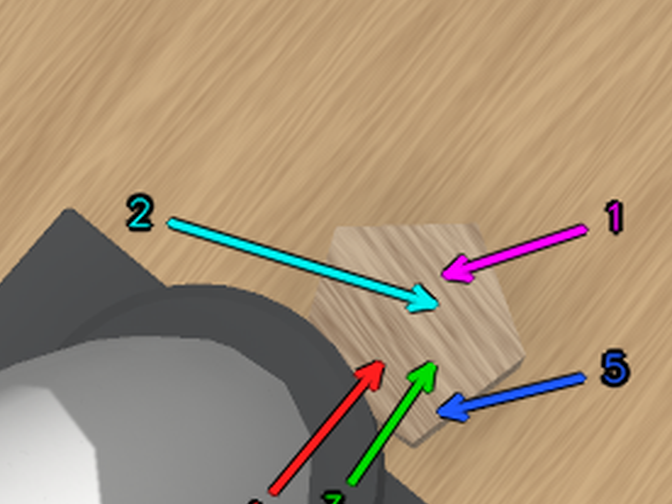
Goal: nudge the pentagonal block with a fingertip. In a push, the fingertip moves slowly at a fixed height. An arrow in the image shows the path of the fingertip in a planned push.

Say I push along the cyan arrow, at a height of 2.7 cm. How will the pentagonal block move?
It slides, and turns clockwise by about 30° (seen from above).
